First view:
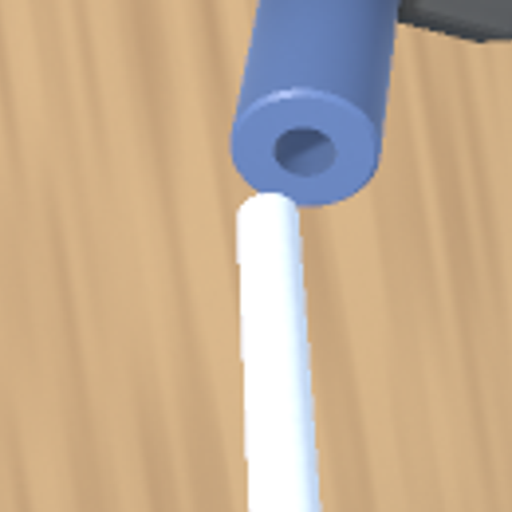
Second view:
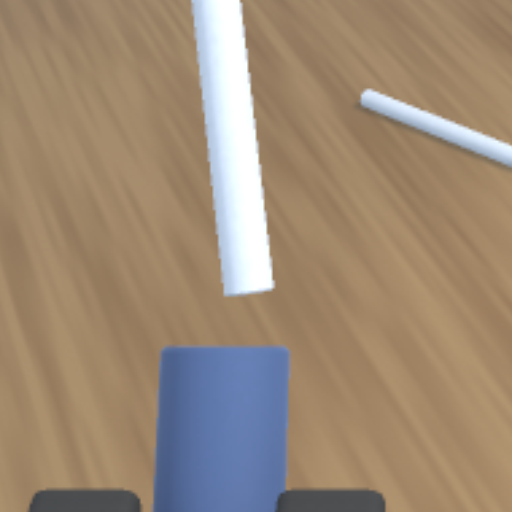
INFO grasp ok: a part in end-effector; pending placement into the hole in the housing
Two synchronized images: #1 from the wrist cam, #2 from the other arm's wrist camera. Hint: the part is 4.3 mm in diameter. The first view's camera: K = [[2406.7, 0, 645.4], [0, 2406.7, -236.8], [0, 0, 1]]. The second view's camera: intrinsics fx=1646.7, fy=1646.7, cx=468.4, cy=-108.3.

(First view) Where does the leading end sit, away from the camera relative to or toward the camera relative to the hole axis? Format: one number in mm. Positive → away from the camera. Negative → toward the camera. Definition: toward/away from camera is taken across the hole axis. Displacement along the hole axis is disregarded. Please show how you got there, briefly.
The first view: leading end at (268, 215), hole at (304, 152)
The second view: leading end at (249, 293), hole at (225, 346)
Let g be the gap along the axis, d the offset away from the first view's camera, and s the offset to the right in the first view
s ≈ -1.9 mm
In the first view it looks 4.8 mm out along the axis: 0.64 g + 0.77 d + 0.01 s = 4.8
In the second view it looks 4.5 mm out along the axis: 1.0 g + 0.01 d = 4.5
Solving: g = 4.5 mm, d = 2.5 mm
So: 2.5
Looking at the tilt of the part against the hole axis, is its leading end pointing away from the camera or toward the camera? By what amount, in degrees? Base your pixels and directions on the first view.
3 degrees away
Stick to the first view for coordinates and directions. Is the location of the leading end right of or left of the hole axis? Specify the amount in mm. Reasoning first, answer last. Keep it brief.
Leading end at (268, 215), hole at (304, 152)
Gap along the axis ≈ 4.5 mm
Pushed straight in, it lands at (275, 174)
Its miss has a component of 25.5 px left
Scale that way ≈ 13.75 px/mm
Offset = 25.5 / 13.75 = 1.9 mm
So: 1.9 mm left
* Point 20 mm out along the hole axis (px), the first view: (273, 347)
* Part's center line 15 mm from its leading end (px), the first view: (276, 361)
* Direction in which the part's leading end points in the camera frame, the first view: [-0.17, -0.48, 0.86]
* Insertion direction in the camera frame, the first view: [-0.02, -0.50, 0.86]
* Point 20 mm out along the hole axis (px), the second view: (234, 113)
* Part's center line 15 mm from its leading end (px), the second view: (230, 123)
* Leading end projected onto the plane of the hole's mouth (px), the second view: (247, 346)
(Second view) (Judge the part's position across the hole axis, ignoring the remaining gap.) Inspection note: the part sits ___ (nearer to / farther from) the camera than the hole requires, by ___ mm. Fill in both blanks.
Farther from, 2.5 mm
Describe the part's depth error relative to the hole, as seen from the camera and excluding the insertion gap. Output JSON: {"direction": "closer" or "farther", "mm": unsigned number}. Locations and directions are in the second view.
{"direction": "farther", "mm": 2.5}
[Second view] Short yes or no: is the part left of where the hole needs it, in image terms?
No
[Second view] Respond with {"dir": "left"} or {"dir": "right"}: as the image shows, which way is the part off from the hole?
{"dir": "right"}
